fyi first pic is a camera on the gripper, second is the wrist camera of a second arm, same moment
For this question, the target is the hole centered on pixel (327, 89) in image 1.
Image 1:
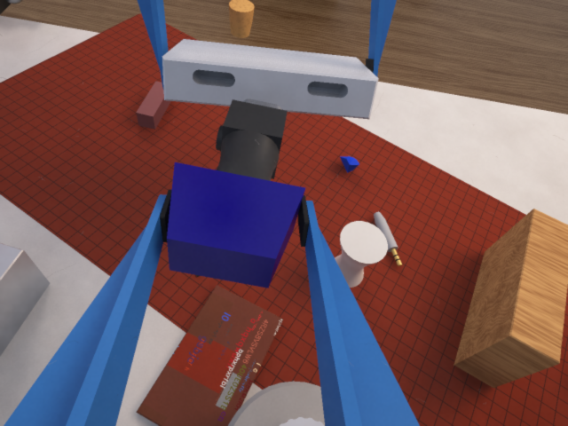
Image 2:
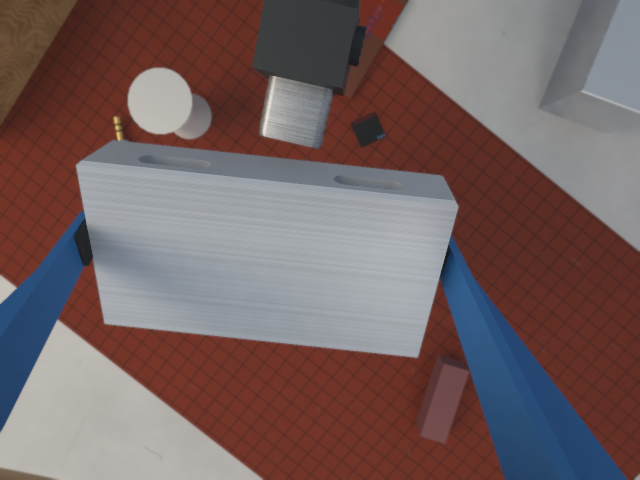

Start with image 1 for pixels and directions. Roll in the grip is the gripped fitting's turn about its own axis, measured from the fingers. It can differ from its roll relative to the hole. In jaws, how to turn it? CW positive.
-4°
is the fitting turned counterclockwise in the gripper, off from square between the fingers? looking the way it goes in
no
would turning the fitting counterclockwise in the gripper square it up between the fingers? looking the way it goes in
yes
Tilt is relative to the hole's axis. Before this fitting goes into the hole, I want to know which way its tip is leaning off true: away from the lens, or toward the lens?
Toward the lens
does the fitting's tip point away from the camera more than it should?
no
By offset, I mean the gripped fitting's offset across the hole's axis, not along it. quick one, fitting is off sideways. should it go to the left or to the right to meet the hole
to the right
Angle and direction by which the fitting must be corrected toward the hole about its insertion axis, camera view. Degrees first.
4° counterclockwise
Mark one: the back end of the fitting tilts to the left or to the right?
left
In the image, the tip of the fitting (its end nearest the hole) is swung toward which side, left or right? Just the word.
right
